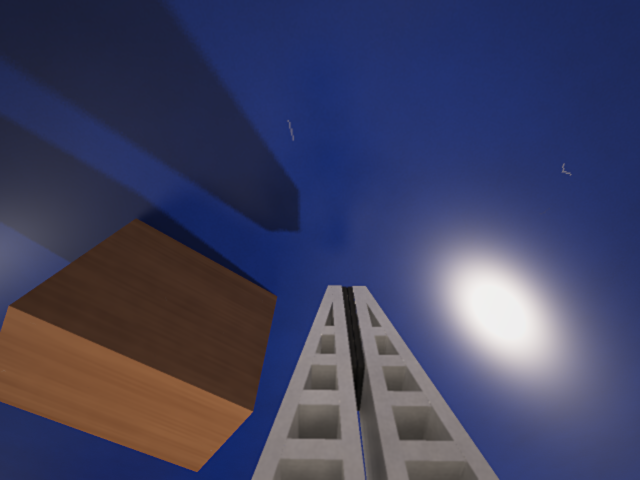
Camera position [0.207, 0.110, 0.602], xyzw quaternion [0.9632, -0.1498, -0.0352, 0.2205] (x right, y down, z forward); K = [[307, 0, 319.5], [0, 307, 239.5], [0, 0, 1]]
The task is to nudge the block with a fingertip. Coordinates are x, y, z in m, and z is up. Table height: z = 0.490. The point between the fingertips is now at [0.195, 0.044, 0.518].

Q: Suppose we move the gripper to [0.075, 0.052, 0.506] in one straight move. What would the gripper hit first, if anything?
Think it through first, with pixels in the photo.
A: Path of the gripper's tip: [345, 305] to [61, 344]
Height above the table: 0.028 m to 0.016 m
After 0.019 m, a finger hits the block at [238, 405].
Answer: The block

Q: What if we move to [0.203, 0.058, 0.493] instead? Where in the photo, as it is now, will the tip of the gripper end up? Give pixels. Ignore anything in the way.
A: [351, 233]
